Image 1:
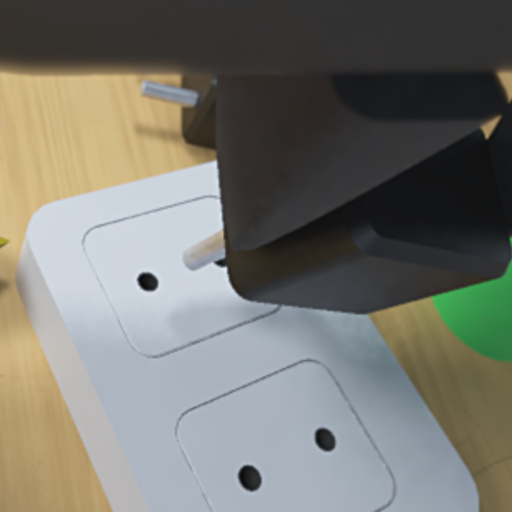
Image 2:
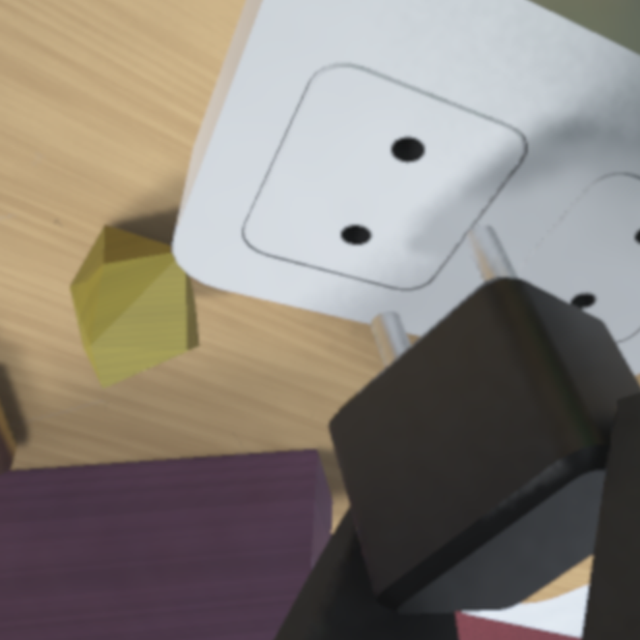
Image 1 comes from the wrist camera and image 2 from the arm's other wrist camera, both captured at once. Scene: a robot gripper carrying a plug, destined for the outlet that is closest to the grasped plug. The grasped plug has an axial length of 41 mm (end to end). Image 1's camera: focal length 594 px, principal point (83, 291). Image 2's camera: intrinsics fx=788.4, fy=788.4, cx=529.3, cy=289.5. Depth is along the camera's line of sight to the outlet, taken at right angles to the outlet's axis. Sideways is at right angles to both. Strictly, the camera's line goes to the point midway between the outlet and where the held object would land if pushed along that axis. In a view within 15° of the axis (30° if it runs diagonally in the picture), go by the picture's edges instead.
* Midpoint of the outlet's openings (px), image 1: (185, 269)
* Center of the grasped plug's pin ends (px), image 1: (231, 266)
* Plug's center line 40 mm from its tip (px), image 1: (425, 176)
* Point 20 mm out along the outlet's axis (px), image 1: (225, 218)
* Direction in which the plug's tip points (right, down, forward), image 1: [-0.43, 0.26, 0.86]
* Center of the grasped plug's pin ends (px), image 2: (430, 277)
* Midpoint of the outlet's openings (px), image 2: (380, 194)
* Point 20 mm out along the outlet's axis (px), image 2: (380, 303)
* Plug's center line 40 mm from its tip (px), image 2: (541, 541)
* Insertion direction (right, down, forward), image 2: [-0.12, -0.78, 0.61]
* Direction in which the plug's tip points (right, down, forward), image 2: [-0.38, -0.73, 0.56]
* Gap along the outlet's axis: 13.7 mm
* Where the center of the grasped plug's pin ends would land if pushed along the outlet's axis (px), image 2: (426, 206)
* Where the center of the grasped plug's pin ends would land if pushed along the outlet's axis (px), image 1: (202, 297)
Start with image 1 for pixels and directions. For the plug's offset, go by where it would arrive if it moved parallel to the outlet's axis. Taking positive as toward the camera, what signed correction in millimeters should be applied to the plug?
-2.6 mm
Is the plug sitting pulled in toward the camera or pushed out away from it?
Pulled in toward the camera, 2.6 mm.
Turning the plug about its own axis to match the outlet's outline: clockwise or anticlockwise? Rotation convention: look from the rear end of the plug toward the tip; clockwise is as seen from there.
Anticlockwise
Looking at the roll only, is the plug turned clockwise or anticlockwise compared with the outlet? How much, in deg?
Clockwise, 20°
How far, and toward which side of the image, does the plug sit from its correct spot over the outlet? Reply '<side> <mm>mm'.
right 6.6mm
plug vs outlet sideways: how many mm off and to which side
6.6 mm, right
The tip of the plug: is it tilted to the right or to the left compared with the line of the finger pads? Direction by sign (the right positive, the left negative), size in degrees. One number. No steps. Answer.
-20
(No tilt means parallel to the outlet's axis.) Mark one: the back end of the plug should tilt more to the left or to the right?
left
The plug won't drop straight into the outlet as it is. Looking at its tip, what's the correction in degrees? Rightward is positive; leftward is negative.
+15°
